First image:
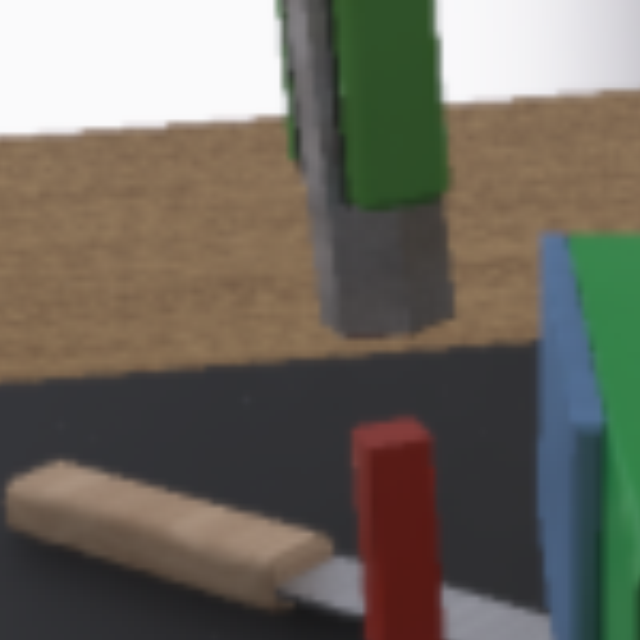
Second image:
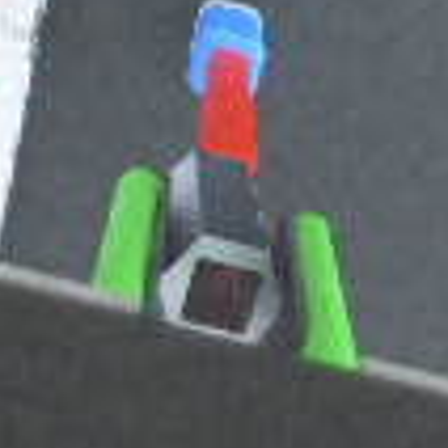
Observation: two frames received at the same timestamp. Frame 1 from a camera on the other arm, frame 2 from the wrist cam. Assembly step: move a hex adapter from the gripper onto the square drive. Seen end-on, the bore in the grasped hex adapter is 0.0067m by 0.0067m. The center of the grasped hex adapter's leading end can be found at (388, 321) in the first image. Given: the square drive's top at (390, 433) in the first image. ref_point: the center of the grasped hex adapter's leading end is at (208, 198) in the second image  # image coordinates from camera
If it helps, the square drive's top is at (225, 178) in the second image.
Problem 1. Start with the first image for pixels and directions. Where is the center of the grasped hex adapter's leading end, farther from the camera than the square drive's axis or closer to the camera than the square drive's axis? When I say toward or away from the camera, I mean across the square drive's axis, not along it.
closer

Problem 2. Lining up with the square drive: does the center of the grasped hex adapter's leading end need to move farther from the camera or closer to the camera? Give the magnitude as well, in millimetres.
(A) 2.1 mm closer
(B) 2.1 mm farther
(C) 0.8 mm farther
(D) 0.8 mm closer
B

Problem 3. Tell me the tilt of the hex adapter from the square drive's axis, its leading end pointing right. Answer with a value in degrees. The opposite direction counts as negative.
2
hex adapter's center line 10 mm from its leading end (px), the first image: (377, 217)
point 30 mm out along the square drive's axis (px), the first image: (369, 126)
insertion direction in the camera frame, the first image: [0.06, 0.98, 0.17]
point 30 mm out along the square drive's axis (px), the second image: (225, 252)
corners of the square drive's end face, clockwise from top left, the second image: (208, 147), (256, 161), (242, 208), (194, 194)
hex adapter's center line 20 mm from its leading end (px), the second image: (214, 249)
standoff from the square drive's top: 11.7 mm
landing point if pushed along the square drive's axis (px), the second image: (209, 172)
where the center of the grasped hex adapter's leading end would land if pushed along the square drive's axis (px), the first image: (396, 440)

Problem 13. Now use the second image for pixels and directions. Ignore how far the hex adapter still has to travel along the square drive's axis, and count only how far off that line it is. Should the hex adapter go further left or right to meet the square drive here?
right

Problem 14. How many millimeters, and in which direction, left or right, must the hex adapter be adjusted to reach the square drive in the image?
2.1 mm, right
